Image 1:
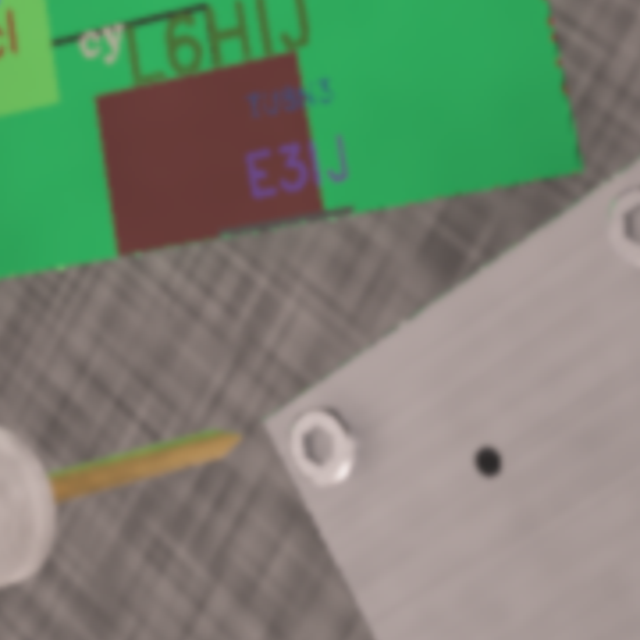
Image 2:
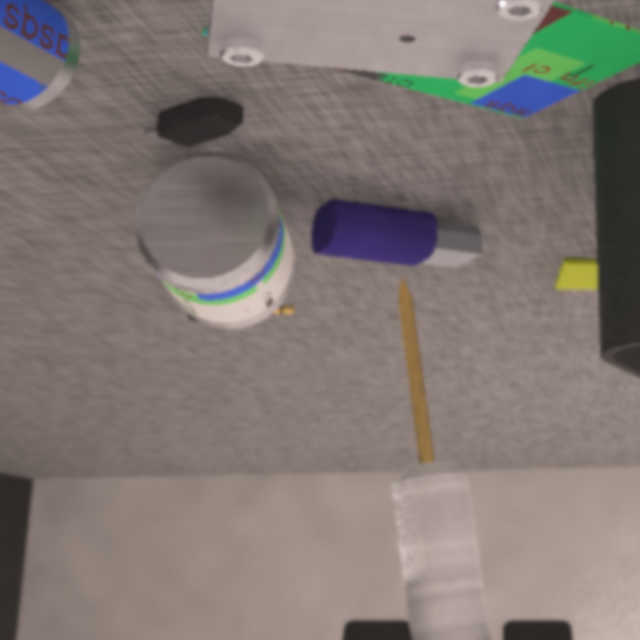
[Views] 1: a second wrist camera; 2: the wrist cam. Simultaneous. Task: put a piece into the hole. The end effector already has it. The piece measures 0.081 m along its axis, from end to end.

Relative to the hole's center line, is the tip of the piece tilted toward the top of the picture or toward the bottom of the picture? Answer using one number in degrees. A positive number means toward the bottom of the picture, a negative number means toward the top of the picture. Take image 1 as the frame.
-7
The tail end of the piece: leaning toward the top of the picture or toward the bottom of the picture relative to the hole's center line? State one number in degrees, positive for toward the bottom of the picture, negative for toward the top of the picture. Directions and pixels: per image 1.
7
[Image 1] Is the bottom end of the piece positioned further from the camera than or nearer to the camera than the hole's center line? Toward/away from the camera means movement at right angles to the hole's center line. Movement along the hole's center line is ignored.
Further
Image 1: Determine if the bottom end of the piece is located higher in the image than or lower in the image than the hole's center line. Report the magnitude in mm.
3.2 mm higher
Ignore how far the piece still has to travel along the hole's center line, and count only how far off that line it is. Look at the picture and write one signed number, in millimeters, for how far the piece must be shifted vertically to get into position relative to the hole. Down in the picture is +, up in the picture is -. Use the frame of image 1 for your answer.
+3.2 mm
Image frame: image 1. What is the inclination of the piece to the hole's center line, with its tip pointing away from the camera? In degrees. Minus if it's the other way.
-5
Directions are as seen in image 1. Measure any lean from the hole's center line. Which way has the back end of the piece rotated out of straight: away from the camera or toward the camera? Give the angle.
Away from the camera, 5°
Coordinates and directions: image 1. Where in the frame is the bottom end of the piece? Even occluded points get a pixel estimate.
(240, 436)
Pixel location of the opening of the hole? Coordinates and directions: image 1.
(488, 461)
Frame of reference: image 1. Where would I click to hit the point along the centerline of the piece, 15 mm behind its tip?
(125, 468)
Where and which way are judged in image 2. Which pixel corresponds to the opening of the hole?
(407, 39)
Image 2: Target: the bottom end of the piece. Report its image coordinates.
(402, 278)
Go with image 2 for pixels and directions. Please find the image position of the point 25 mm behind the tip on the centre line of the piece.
(424, 445)
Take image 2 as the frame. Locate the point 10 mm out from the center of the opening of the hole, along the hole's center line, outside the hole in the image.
(406, 98)
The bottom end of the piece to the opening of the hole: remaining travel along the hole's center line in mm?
37.5 mm
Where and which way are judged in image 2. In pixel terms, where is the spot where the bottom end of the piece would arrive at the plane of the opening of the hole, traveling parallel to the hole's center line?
(406, 49)
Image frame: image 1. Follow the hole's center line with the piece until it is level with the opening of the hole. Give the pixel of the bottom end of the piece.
(460, 425)
